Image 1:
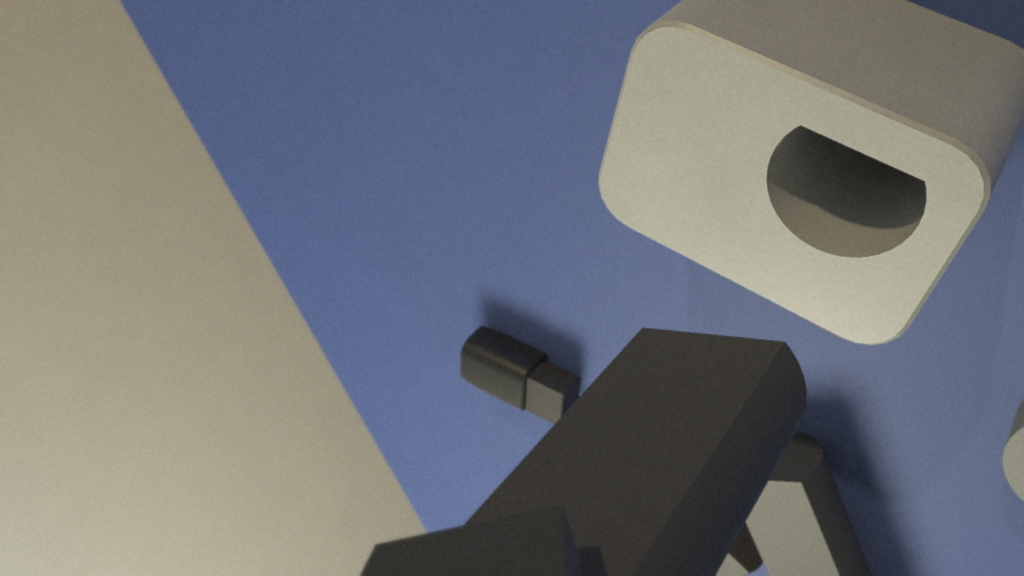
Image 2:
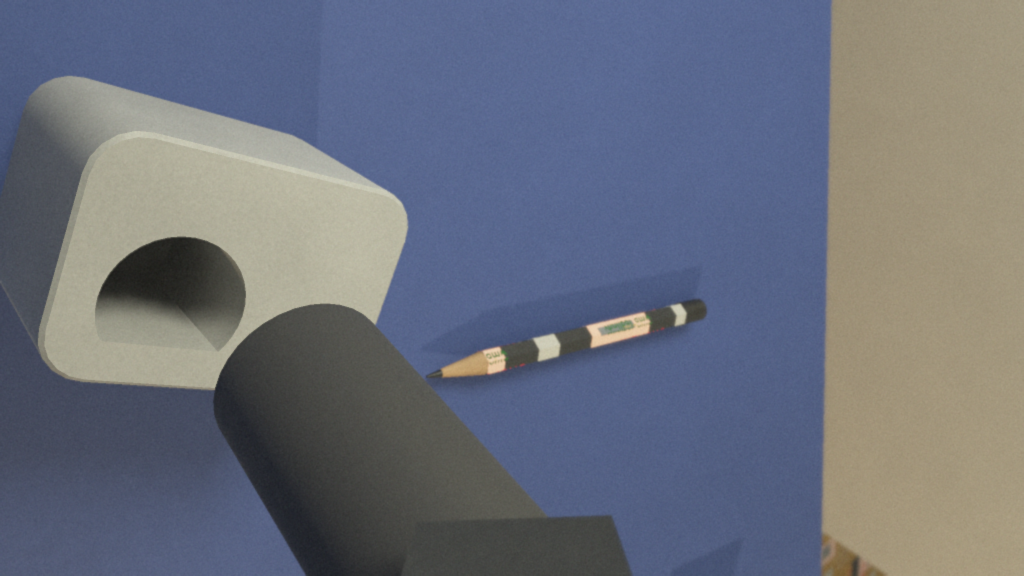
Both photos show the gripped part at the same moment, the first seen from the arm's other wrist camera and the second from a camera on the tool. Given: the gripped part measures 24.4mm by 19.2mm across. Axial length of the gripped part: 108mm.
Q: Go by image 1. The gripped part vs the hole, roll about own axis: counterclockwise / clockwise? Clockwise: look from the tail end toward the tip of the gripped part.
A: Counterclockwise

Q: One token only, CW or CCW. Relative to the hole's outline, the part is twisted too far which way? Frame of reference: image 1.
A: CCW

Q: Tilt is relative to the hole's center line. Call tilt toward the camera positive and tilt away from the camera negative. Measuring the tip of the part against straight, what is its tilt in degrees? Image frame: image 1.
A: -7°

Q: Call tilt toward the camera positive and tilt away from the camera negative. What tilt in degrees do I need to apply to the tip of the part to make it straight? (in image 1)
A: +7°

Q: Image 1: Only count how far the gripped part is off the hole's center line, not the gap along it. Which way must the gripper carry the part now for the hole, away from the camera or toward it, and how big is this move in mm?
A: Toward the camera, 7.5 mm.

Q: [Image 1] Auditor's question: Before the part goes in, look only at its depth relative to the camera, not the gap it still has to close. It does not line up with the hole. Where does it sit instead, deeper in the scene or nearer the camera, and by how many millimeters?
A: Deeper in the scene, 7.5 mm

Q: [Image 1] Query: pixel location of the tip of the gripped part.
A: (716, 379)

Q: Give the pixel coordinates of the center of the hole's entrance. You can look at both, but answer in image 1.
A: (842, 189)

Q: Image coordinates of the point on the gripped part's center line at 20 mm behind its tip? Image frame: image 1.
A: (654, 464)

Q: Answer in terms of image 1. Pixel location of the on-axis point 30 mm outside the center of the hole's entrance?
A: (775, 289)

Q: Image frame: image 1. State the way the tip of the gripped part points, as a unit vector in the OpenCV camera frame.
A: [0.53, -0.44, 0.72]

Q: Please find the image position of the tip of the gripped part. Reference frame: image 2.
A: (303, 382)

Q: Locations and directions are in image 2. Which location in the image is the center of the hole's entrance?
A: (173, 307)

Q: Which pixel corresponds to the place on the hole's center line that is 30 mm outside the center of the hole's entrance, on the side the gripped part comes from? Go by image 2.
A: (243, 386)

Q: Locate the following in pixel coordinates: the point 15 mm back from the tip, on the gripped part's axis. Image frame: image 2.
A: (352, 449)

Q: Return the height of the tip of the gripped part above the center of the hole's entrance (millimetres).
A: 43.6 mm

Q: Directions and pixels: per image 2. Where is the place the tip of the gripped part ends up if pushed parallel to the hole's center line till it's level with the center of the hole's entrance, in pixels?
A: (189, 266)

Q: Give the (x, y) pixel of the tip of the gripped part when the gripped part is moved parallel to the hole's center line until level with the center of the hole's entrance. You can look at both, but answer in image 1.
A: (821, 223)
